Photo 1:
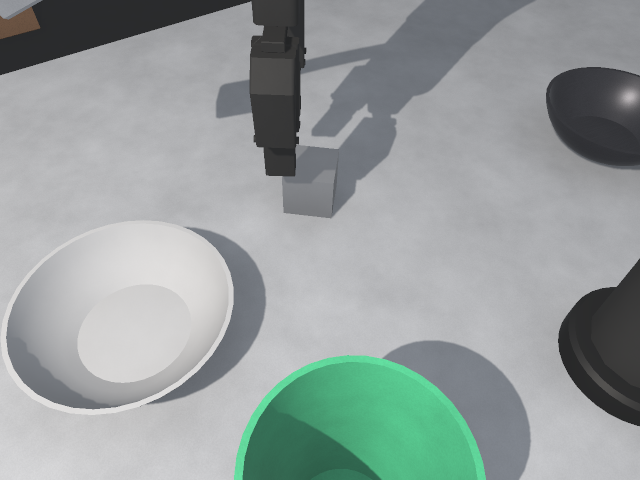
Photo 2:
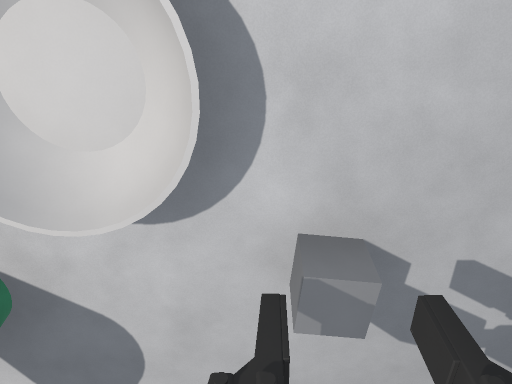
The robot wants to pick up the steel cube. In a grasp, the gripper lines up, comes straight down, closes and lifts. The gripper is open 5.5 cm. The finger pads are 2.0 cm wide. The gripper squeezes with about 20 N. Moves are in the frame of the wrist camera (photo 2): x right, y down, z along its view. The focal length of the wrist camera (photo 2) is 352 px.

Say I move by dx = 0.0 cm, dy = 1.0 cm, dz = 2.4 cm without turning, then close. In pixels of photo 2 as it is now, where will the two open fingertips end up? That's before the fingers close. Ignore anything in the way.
[280, 314] and [391, 315]

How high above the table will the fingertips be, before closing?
4.3 cm

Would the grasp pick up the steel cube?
No.

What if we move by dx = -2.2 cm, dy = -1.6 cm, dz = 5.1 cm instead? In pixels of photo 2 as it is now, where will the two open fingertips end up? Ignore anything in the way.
[240, 253] and [336, 253]

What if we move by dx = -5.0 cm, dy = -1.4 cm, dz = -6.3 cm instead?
[111, 340] and [328, 342]
